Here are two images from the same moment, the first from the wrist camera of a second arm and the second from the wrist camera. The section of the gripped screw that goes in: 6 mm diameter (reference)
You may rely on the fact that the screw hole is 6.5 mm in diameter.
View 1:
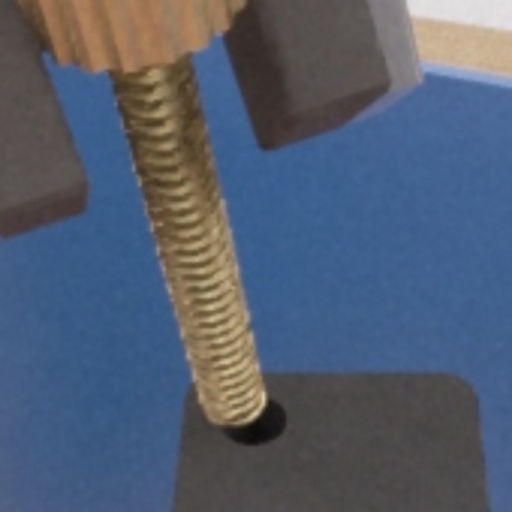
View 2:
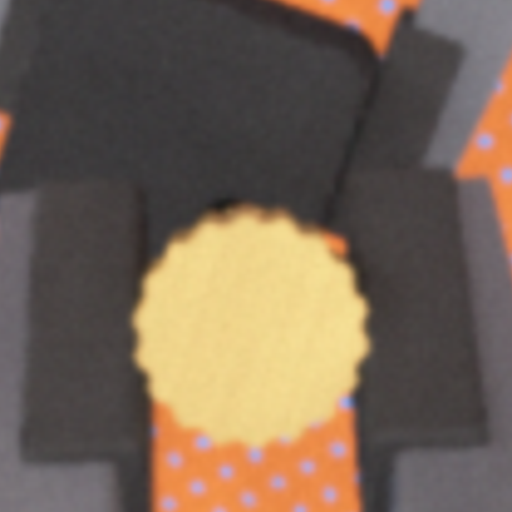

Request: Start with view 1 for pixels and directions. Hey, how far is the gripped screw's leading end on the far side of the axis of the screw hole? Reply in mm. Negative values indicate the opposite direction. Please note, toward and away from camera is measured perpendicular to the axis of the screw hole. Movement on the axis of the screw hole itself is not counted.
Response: -0.6
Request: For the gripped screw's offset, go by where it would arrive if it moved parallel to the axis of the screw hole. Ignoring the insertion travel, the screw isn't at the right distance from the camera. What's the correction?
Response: Move it farther from the camera.
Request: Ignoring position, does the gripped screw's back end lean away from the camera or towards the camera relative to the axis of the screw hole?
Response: towards
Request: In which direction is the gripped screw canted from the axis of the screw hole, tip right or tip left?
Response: right
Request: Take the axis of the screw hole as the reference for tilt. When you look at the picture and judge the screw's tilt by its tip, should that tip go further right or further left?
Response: The tip should go further left.
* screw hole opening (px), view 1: [253, 420]
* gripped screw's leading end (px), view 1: [234, 404]
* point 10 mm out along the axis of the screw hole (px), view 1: [247, 341]
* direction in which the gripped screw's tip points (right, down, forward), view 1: [0.09, 0.55, 0.83]
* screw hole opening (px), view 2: [230, 235]
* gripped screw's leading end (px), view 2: [247, 238]
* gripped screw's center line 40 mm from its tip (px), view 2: [250, 319]
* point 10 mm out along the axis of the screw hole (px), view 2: [217, 254]
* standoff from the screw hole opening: 3.0 mm
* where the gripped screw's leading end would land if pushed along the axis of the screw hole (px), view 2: [250, 232]
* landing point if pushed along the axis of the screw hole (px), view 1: [236, 426]
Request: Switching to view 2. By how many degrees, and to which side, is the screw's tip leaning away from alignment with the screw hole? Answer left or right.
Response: 6.2 degrees, left
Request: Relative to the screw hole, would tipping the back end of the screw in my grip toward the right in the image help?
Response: No
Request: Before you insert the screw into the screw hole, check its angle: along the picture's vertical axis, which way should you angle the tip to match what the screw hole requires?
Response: Up
